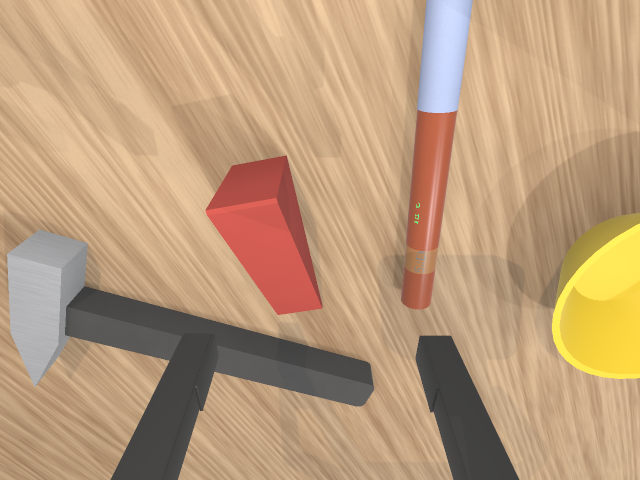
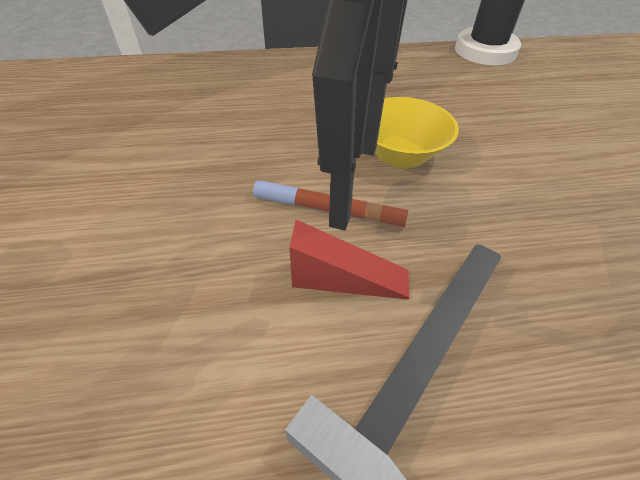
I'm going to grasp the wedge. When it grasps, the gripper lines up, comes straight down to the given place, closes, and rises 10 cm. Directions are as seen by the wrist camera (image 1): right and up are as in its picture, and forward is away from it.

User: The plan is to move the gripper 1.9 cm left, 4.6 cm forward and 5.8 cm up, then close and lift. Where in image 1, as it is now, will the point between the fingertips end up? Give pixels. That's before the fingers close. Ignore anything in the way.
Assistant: (275, 187)

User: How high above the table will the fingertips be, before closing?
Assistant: 1.3 cm

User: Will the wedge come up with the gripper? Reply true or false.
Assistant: true

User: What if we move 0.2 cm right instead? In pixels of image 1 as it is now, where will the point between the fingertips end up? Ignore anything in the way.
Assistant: (323, 346)

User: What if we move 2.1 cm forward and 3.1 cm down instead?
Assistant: (317, 411)

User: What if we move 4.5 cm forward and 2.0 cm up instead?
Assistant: (317, 272)

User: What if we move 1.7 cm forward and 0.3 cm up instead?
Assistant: (316, 326)

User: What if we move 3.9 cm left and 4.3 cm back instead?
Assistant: (131, 401)

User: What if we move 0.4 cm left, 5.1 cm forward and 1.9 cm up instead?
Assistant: (309, 275)
